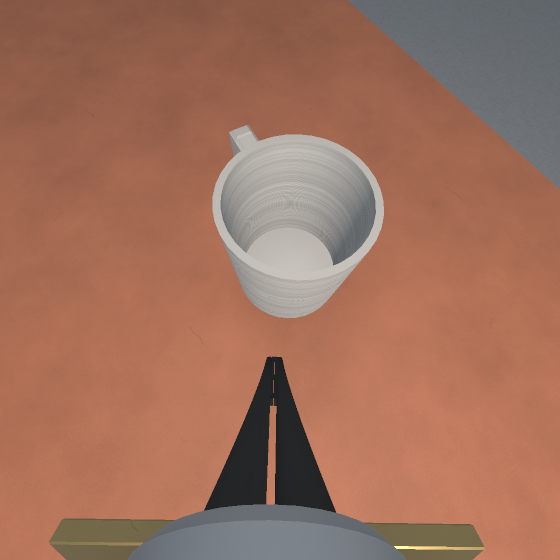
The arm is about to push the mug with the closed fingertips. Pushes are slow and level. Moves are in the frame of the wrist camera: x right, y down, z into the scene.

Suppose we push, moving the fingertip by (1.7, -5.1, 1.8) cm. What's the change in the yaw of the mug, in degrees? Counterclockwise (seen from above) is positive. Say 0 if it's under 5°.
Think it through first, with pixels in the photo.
The push goes from (274, 359) to (299, 277).
In the photo, it goes mostly up.
The center of mass is at (286, 240). Projected to the push's height, it's at (284, 256).
The push's line passes right of the center of mass.
Pushing up, right of the center of mass, turns it counterclockwise.
Answer: 12

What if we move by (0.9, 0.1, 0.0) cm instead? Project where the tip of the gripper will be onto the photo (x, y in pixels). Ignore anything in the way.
(289, 361)

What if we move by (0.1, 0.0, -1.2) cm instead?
(276, 366)

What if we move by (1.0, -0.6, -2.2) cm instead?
(291, 361)
